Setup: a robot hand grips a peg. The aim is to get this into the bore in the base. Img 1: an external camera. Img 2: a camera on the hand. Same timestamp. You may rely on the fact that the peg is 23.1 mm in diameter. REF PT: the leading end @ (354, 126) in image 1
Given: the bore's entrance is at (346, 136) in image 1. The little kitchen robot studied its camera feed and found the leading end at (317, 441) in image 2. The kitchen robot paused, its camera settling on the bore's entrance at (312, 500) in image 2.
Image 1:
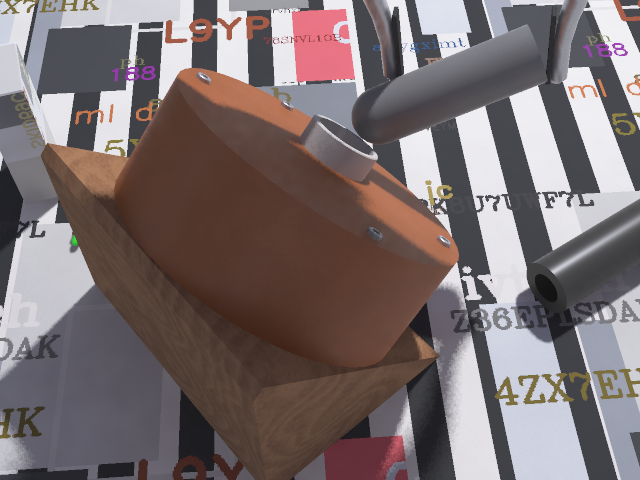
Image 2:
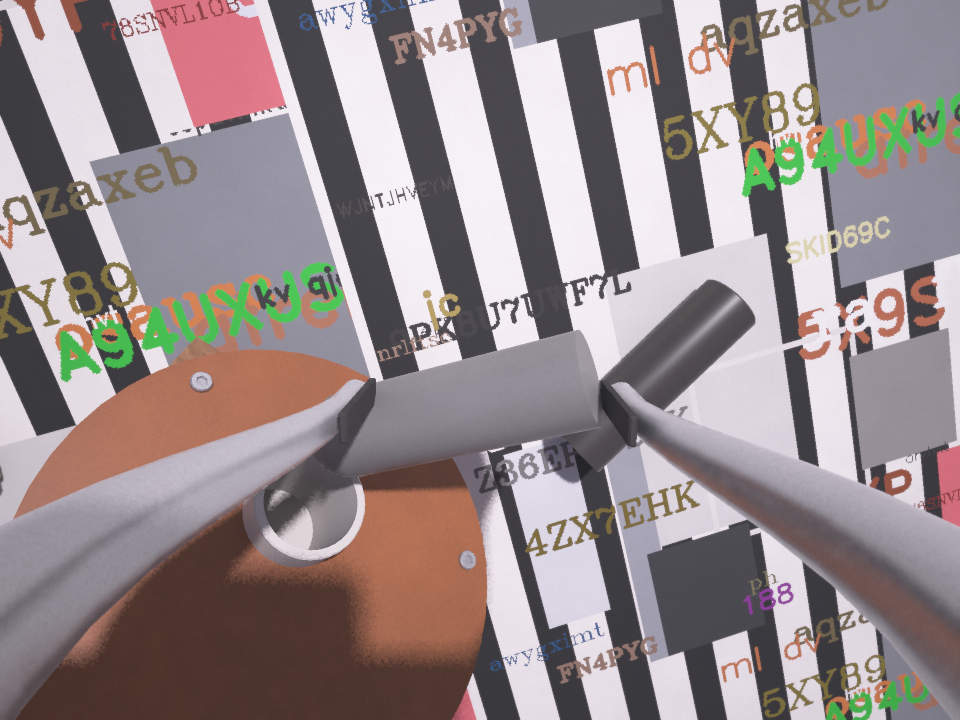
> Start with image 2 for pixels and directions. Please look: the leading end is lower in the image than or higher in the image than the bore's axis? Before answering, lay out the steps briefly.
Leading end at (317, 441), bore at (312, 500)
Gap along the axis ≈ 2.2 mm
Pushed straight in, it lands at (314, 444)
Its miss has a component of 56.2 px toward the top of the picture
Scale that way ≈ 3.63 px/mm
Offset = 56.2 / 3.63 = 15.5 mm
So: higher
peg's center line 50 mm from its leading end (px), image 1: (472, 78)
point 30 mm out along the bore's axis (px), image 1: (390, 70)
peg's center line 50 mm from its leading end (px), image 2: (488, 401)
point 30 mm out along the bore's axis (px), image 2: (358, 467)
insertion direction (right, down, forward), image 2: [-0.54, 0.42, 0.73]
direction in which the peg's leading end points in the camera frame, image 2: [-0.92, 0.24, 0.32]
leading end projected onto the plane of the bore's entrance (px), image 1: (350, 130)
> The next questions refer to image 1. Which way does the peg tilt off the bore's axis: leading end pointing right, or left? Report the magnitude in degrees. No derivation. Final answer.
left, 34 degrees
